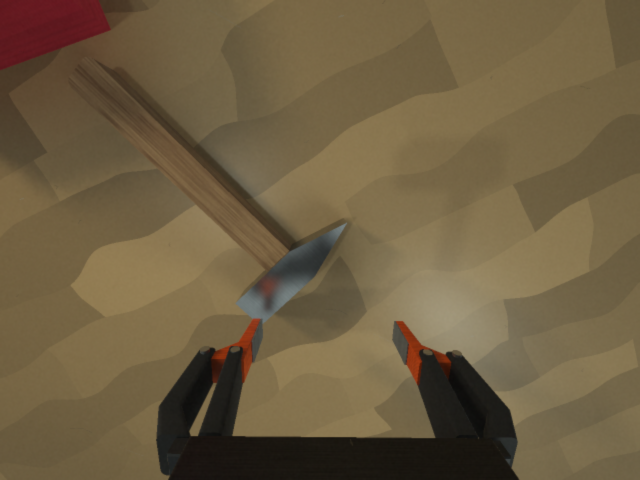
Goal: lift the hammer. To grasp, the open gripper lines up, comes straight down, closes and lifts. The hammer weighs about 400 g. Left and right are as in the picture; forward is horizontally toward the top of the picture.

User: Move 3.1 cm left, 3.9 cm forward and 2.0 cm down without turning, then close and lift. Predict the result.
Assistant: It's held firmly, and lifts cleanly.

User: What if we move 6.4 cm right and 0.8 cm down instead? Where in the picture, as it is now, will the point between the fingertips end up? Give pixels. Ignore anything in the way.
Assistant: (421, 322)

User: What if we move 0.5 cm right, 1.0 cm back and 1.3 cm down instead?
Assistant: (334, 331)

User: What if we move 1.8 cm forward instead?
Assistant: (328, 304)

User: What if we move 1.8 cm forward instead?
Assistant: (328, 303)
